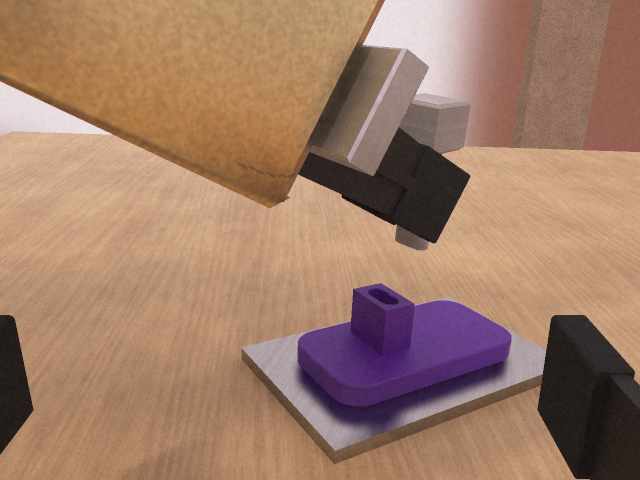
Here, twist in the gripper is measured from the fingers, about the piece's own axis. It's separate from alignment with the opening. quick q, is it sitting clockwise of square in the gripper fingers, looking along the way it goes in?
no
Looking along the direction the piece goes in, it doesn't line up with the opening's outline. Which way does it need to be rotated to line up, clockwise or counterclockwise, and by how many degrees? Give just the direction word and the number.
clockwise 15
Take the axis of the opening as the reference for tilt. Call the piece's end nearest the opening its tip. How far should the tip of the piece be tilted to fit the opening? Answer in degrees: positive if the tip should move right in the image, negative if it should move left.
+2°
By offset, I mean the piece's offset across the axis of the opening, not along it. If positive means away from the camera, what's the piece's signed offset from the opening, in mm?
+8.1 mm
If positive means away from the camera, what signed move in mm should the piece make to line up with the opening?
-8.1 mm
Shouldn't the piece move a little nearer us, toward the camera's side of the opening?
Yes
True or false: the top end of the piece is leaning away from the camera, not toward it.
False
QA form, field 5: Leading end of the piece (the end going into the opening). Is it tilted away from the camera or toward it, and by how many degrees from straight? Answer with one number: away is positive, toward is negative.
2°
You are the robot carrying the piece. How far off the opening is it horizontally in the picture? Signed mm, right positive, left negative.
+7.2 mm
